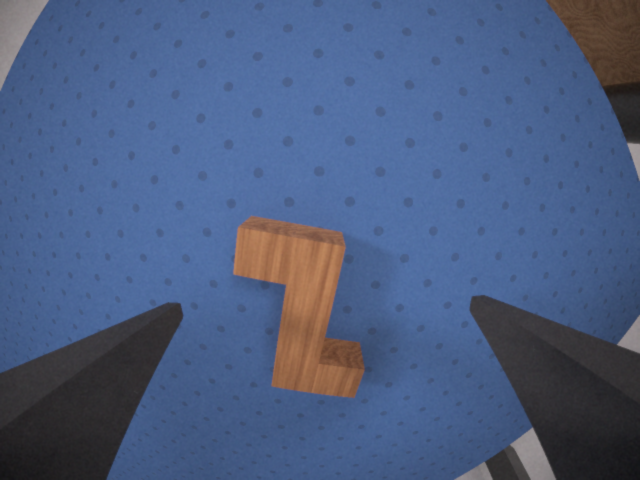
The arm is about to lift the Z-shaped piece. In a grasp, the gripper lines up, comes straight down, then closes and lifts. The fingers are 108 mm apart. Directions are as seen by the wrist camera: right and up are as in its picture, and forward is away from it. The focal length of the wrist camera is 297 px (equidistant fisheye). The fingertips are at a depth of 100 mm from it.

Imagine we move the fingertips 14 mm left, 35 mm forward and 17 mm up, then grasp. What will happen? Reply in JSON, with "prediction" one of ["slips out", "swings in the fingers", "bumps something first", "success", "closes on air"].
{"prediction": "success"}

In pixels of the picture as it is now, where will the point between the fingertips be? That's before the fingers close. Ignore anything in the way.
(294, 256)

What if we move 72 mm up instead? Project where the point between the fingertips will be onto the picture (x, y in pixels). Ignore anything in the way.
(326, 108)

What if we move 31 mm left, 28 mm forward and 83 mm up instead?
(259, 114)

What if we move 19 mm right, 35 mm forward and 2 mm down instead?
(366, 297)

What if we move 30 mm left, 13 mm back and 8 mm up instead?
(229, 294)
